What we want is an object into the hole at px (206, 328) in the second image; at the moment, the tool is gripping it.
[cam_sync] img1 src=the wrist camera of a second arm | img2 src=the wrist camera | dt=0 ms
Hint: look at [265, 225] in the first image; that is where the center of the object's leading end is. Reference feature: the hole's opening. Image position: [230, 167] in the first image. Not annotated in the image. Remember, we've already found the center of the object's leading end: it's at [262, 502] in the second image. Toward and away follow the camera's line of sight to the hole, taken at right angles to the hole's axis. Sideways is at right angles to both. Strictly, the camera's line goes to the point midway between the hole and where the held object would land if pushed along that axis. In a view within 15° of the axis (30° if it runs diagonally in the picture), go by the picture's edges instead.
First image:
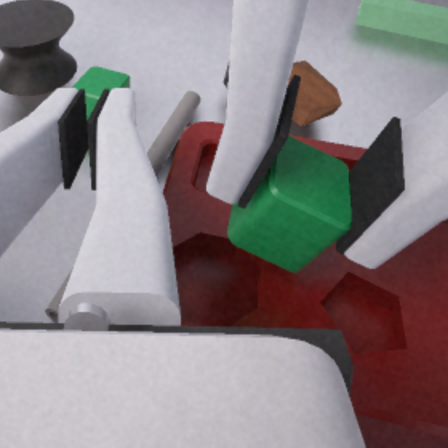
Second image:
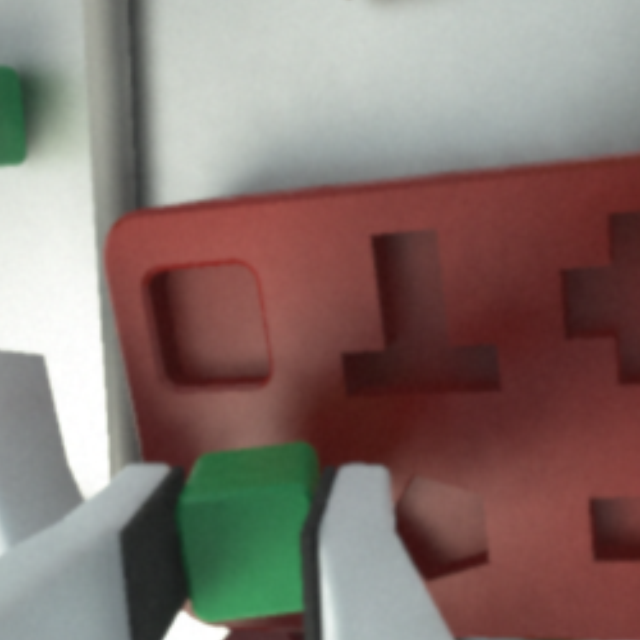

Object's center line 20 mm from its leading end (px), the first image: [310, 178]
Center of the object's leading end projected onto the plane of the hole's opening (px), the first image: [260, 252]
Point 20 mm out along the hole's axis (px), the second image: [140, 356]
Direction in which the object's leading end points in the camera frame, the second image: [-0.09, -0.26, 0.96]
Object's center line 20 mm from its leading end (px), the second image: [252, 552]
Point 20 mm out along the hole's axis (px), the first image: [237, 118]
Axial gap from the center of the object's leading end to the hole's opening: 11.3 mm
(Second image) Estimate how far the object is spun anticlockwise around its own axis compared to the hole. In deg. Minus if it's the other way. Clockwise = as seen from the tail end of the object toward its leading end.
-1
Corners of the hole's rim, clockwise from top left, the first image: [204, 139], [266, 150], [261, 200], [191, 186]
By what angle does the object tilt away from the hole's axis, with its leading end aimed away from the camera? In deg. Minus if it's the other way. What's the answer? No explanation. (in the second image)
+18
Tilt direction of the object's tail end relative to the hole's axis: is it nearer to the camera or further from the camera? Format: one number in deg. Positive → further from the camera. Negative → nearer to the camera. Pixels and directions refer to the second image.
-18
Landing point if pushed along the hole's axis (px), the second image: [291, 477]
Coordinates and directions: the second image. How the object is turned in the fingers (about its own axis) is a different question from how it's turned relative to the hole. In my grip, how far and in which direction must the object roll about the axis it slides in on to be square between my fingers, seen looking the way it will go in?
5° clockwise
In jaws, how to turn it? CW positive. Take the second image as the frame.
+5°
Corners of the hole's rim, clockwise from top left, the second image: [142, 272], [251, 263], [270, 384], [164, 389]
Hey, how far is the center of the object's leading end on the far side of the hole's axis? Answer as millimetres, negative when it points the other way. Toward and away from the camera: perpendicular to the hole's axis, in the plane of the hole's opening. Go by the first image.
-26.0
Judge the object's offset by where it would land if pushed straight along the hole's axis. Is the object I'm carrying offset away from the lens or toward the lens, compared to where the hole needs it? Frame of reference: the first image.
It's offset toward the lens.
